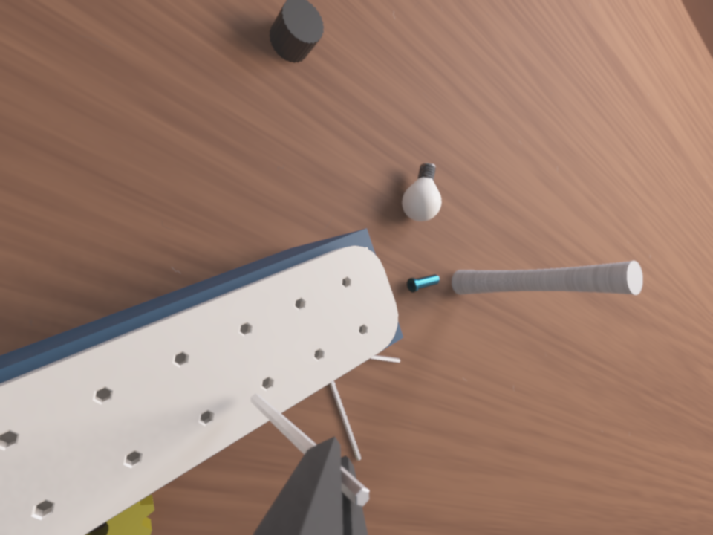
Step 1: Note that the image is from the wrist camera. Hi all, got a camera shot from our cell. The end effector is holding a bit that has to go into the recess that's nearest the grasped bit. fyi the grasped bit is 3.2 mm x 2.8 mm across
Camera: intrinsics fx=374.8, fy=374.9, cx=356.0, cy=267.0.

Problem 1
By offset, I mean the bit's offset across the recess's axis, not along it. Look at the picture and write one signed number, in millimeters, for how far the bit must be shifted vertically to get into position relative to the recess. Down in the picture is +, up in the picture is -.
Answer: -2.8 mm
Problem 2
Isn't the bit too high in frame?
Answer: No
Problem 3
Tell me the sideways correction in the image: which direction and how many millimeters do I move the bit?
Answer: Right, 5.5 mm
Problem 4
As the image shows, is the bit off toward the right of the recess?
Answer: No
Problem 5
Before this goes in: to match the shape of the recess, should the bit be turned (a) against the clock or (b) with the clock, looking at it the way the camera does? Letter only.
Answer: b
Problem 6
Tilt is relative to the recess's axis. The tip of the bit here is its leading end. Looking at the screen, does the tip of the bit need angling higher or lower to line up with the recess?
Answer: Lower
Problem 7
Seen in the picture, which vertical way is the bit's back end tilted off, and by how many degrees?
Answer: Down, 3°
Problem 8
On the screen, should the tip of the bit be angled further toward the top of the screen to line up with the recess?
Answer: No
